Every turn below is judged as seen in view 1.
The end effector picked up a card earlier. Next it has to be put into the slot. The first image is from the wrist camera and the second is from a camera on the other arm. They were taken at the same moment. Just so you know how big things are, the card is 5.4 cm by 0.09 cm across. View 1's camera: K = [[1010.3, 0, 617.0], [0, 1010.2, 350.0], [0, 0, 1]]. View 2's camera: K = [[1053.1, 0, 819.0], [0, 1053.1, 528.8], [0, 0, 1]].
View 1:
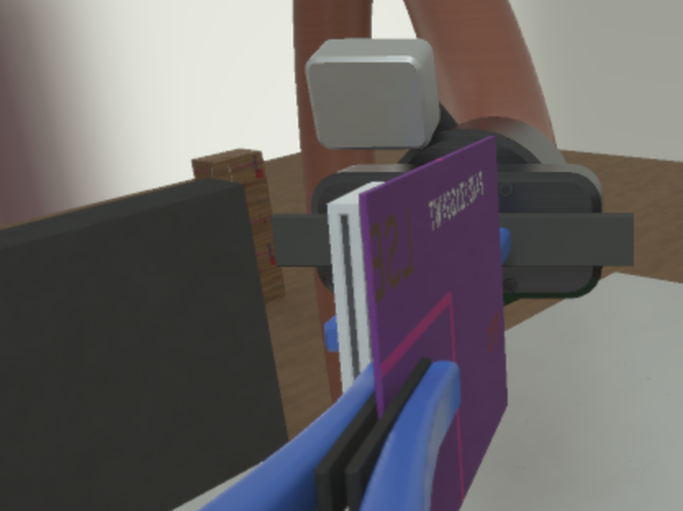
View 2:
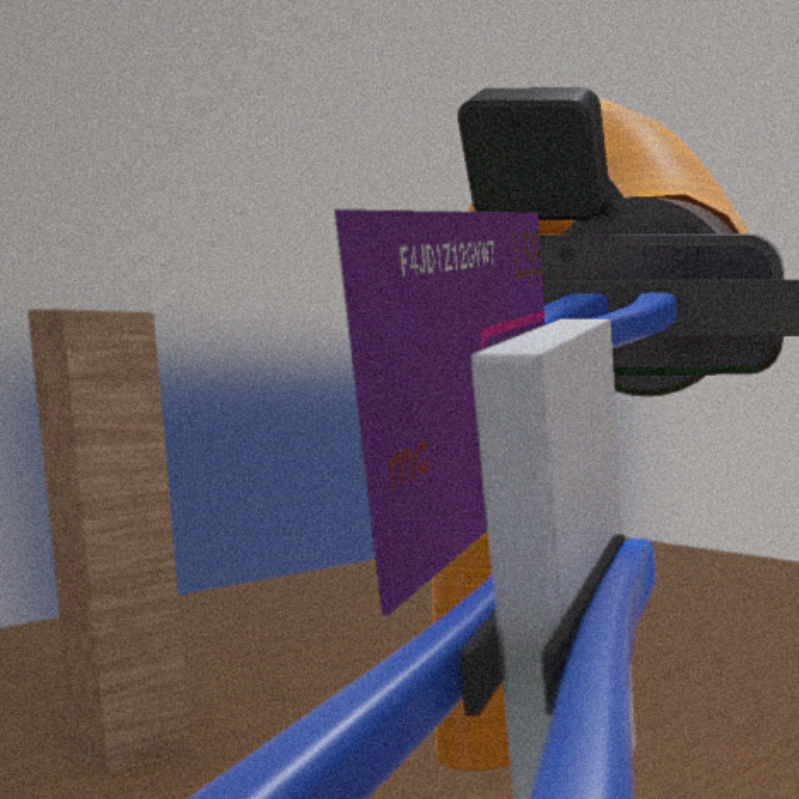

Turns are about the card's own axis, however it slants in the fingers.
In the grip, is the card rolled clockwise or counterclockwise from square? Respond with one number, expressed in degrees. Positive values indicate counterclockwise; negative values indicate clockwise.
0.7
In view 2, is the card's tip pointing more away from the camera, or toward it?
Toward
